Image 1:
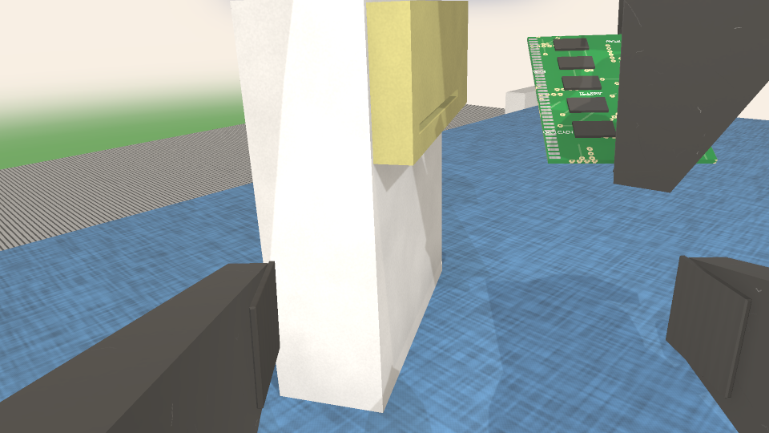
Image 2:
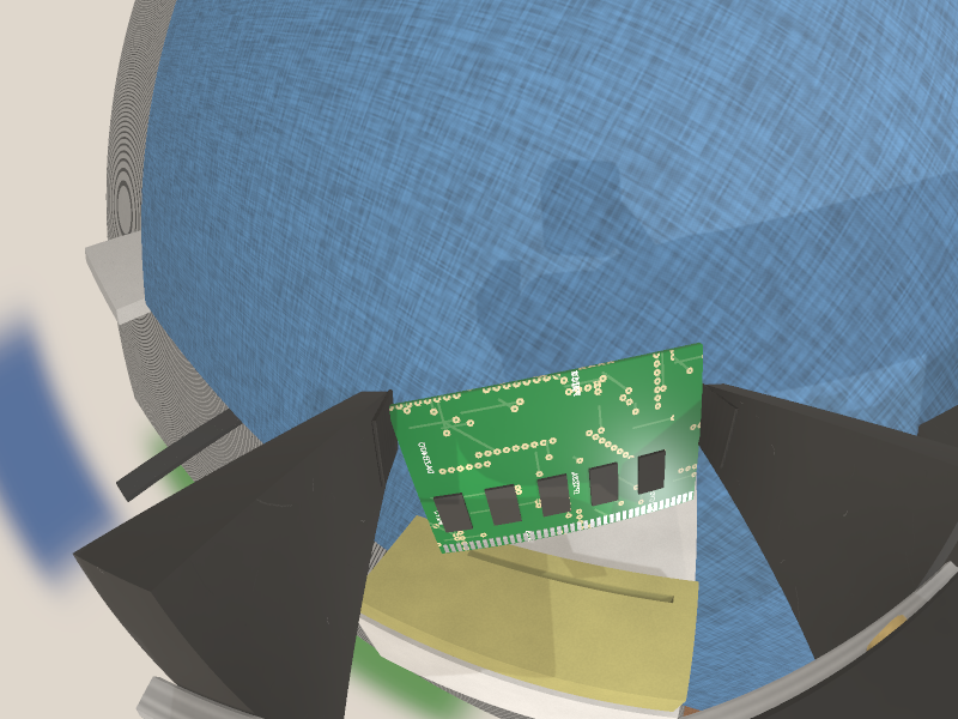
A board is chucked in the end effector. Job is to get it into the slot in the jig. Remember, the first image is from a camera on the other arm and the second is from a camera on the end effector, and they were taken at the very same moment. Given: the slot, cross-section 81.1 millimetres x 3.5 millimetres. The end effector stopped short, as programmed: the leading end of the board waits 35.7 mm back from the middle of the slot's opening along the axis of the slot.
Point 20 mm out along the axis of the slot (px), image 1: (493, 108)
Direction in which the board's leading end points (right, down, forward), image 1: [-0.99, -0.01, 0.12]
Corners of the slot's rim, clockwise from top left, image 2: (470, 549), (673, 595), (673, 603), (467, 555)
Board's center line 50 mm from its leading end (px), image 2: (551, 380)
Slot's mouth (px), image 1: (441, 107)
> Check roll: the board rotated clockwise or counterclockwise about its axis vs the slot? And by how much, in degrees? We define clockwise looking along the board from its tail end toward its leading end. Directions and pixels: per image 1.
Counterclockwise, 26°
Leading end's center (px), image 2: (571, 530)
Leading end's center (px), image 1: (536, 92)
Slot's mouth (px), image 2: (567, 579)
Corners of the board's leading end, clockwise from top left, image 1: (527, 39), (547, 156), (547, 160), (527, 42)
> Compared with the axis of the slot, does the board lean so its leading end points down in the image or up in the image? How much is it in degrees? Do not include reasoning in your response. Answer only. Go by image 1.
Down, 1°
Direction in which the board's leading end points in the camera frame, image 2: [0.19, 0.92, 0.34]
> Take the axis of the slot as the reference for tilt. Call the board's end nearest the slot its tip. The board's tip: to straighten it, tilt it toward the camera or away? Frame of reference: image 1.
Away, by 9°.
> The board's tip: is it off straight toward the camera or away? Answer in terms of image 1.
Toward, by 9°.
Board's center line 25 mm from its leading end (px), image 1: (605, 91)
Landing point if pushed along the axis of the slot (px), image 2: (562, 592)
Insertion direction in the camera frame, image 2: [0.05, 0.91, 0.40]
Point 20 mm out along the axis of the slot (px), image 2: (572, 547)
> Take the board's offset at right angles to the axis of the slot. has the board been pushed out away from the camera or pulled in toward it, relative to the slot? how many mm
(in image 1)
pulled in toward the camera, 1 mm
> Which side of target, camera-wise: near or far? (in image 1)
Near.
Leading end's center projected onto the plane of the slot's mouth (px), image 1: (441, 91)
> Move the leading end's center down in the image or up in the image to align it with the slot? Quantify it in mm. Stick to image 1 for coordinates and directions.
Down, 6 mm
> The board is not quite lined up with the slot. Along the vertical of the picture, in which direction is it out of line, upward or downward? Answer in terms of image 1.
Upward
